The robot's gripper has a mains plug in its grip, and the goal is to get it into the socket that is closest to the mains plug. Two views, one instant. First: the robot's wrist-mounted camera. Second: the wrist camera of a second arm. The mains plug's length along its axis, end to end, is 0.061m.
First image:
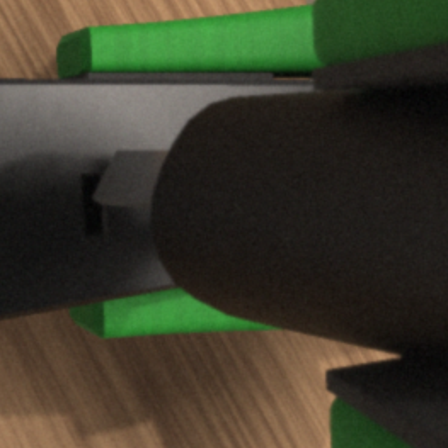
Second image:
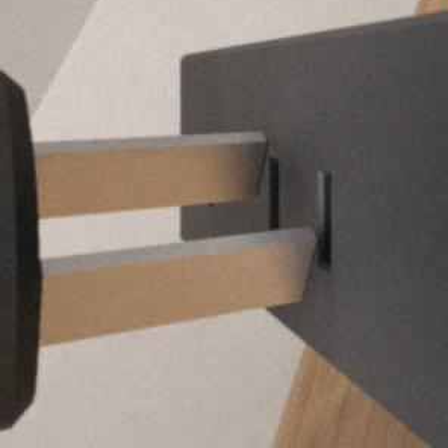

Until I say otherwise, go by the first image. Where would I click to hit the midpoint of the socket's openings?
[144, 200]
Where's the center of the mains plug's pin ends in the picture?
[150, 201]
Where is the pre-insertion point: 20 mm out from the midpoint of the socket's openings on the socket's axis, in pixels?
[240, 207]
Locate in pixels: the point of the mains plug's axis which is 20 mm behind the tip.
[254, 209]
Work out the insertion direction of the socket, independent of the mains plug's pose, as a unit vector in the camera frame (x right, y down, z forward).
[-0.68, 0.02, 0.73]
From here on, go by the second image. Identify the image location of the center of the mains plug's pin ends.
[284, 211]
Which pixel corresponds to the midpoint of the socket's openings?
[296, 209]
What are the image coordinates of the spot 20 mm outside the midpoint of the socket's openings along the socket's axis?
[17, 234]
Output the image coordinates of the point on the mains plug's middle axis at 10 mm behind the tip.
[156, 224]
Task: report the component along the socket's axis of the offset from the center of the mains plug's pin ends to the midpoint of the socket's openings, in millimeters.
1.1
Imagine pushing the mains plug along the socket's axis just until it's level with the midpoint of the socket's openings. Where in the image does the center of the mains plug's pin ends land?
[297, 209]
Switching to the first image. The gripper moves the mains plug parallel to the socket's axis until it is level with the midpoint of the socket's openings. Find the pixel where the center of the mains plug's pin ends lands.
[145, 200]
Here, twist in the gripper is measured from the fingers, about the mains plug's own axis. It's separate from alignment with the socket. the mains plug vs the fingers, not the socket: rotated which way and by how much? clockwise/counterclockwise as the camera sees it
clockwise, 32°
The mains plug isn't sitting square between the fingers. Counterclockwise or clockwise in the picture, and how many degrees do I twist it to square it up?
Counterclockwise, 32°
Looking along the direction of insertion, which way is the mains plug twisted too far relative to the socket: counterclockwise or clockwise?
clockwise
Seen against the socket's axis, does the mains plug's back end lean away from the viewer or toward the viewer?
away
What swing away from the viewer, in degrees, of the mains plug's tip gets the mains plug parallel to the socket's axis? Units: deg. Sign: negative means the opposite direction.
2
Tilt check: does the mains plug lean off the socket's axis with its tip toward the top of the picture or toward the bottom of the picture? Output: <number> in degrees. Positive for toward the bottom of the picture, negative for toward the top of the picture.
0
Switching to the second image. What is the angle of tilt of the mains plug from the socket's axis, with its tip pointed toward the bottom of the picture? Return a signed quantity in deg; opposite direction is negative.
-1
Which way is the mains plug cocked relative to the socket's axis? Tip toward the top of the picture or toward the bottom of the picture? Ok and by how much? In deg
1 deg up
